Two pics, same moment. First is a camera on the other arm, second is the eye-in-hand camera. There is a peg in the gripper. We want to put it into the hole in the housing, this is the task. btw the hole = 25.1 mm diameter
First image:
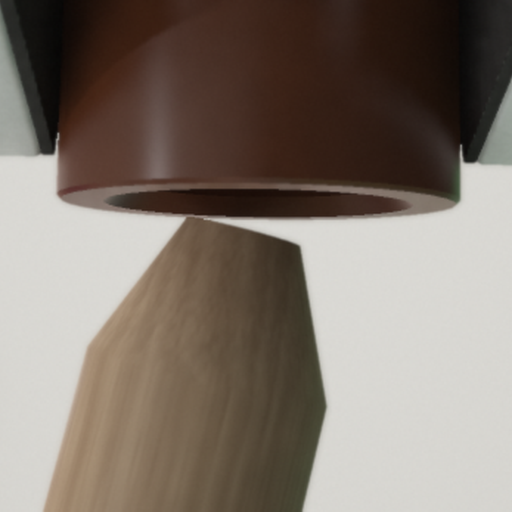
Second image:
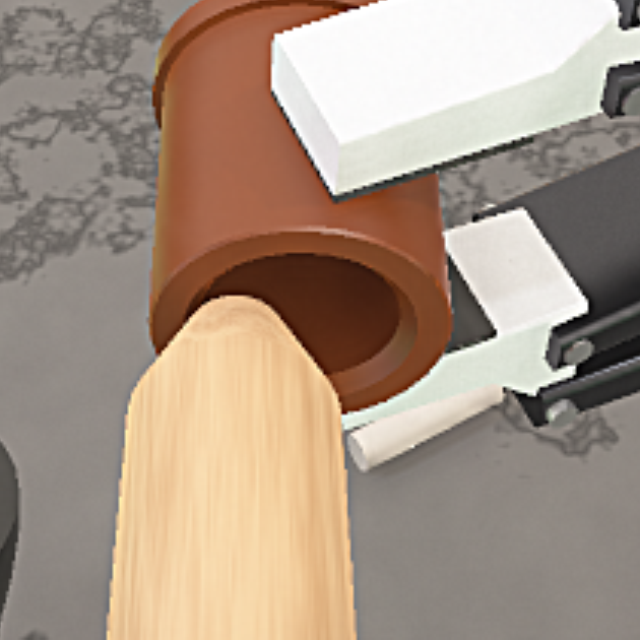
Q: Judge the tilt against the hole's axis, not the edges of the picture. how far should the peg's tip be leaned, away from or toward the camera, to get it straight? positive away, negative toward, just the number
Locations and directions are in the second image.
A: -13°

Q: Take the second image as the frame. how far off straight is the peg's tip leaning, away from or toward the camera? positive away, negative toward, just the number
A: +13°

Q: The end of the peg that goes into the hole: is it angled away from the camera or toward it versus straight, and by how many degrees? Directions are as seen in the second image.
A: Away from the camera, 13°

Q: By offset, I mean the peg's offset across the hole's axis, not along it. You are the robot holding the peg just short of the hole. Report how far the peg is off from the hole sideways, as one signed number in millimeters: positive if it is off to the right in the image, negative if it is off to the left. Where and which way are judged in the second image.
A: -8.0 mm

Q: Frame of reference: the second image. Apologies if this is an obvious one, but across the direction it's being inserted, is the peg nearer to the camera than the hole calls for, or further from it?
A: nearer

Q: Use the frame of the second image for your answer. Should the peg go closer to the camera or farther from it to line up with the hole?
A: Farther

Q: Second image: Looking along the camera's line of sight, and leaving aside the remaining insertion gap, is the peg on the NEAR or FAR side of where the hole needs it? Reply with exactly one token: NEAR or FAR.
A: NEAR
